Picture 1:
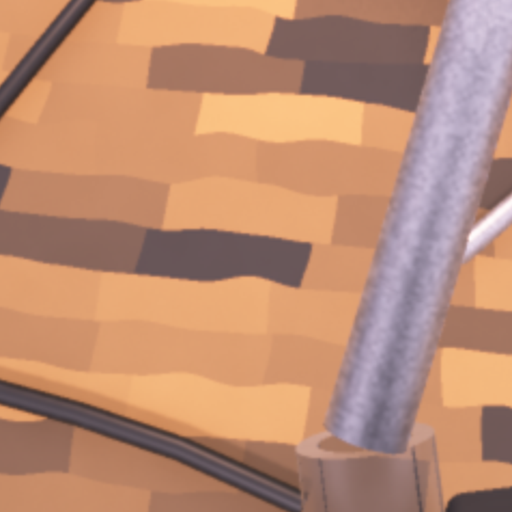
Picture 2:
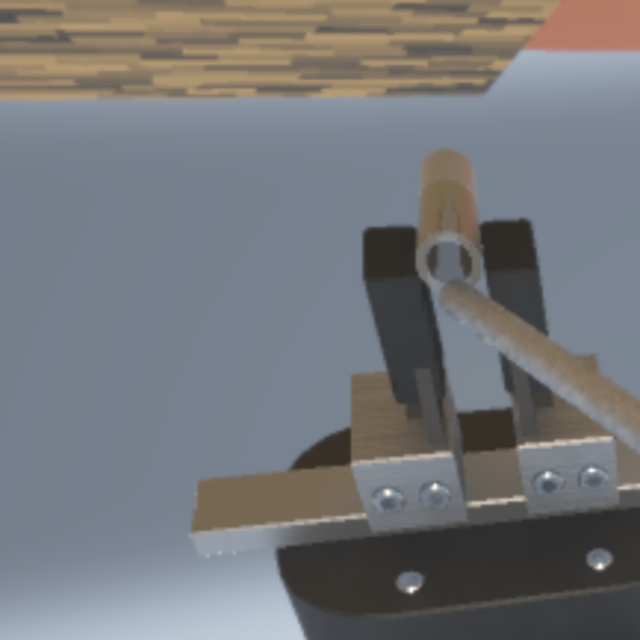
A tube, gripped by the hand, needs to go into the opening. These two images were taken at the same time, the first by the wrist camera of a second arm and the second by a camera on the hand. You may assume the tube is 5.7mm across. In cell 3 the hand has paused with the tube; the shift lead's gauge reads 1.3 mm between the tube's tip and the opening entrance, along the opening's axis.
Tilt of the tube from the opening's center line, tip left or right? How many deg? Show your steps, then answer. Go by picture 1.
Tip at (364, 436)
20 mm back along its center line: (451, 145)
If it were straight, that would be at (326, 134)
The difference has a component of 121.7 px right
At about 15.04 px/mm, that's 121.7 / 15.04 = 8.1 mm
Its tail end leans asin(8.1 / 20) = 24° that way, so its tip points left
So: 24 degrees left

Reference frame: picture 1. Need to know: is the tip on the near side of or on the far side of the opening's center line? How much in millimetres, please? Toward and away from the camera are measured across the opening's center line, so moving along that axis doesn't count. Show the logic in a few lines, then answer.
Picture 1: tip at (364, 436), opening at (364, 439)
Picture 2: tip at (456, 297), opening at (449, 263)
Let g be the gap along the axis, d the offset away from picture 1's camera, and s the offset to the right in picture 1
s ≈ 0.0 mm
In picture 1 it looks 0.2 mm out along the axis: 0.97 g + 0.23 d = 0.2
In picture 2 it looks 5.0 mm out along the axis: 0.3 g - 0.94 d - 0.19 s = 5.0
Solving: g = 1.4 mm, d = -4.9 mm
So: 4.9 mm to the near side

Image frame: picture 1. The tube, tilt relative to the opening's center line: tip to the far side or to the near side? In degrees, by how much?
3 degrees to the far side
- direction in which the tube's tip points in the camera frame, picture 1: [-0.29, 0.96, 0.00]
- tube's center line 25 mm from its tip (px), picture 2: (532, 350)
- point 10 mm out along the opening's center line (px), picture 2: (449, 284)
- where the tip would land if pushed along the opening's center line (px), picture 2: (456, 294)
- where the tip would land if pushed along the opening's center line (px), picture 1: (367, 456)

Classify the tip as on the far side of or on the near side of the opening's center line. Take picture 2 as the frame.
far side

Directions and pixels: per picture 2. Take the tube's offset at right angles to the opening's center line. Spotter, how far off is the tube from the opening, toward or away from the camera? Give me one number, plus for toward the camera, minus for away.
-4.8 mm
